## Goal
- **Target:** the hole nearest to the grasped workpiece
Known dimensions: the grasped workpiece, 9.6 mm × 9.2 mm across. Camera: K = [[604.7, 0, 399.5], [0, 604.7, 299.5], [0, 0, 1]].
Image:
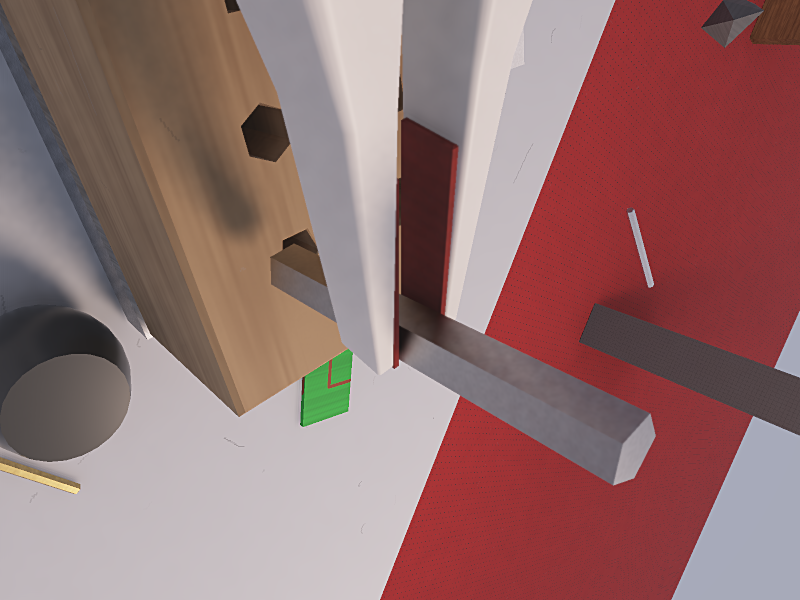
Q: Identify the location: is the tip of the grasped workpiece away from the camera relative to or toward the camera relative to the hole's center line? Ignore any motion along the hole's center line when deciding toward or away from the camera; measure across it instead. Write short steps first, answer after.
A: Tip at (288, 266), hole at (299, 252)
Gap along the axis ≈ 9.5 mm
Pushed straight in, it lands at (264, 254)
Its miss has a component of 30.1 px toward the camera
Scale that way ≈ 3.74 px/mm
Offset = 30.1 / 3.74 = 8.0 mm
Answer: toward
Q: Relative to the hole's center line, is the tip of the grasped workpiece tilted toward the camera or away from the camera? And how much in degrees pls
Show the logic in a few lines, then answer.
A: Tip at (288, 266)
50 mm back along its center line: (466, 361)
If it were straight, that would be at (464, 359)
The difference has a component of 2.0 px away from the camera
At about 3.82 px/mm, that's 2.0 / 3.82 = 0.5 mm
Its tail end leans asin(0.5 / 50) = 1° that way, so its tip points toward the camera
Answer: toward, 1°
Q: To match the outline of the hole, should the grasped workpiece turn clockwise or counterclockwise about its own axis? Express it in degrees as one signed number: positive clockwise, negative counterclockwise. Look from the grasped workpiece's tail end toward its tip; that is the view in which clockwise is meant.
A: 4
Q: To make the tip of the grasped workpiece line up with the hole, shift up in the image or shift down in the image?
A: up
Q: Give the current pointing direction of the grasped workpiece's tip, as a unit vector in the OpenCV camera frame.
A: [-0.66, -0.32, 0.67]
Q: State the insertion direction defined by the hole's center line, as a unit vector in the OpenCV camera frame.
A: [-0.66, -0.32, 0.68]
